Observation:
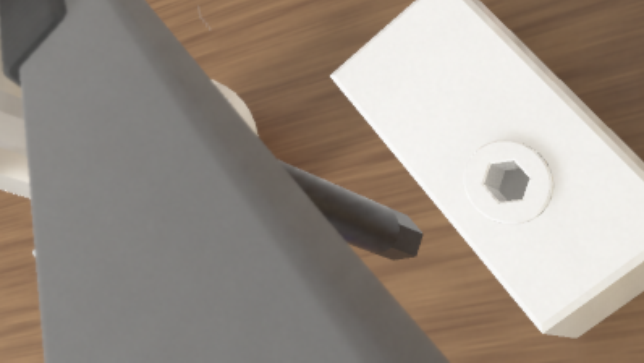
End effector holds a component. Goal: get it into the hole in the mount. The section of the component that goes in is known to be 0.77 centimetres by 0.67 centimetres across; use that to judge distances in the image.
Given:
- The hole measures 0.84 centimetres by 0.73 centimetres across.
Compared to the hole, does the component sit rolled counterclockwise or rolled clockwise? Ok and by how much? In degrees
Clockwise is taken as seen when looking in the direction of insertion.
3° counterclockwise
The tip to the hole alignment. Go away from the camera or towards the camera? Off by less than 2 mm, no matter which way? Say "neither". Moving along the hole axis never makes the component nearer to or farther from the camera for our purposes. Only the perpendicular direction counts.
neither
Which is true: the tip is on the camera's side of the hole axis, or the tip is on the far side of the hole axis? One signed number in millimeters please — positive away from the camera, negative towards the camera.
0.6
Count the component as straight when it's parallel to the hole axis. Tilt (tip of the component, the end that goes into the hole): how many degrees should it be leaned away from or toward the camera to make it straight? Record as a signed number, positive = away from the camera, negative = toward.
3°
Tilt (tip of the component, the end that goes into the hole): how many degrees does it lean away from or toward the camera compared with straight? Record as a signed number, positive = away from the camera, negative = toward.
-3°
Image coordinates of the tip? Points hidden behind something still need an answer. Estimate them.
(401, 238)
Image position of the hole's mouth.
(506, 180)
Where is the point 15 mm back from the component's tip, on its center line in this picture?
(361, 222)
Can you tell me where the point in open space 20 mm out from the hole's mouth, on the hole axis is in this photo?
(470, 165)
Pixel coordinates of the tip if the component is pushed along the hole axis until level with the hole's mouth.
(480, 259)
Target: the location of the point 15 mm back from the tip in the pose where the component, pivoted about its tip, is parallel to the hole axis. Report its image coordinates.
(365, 228)
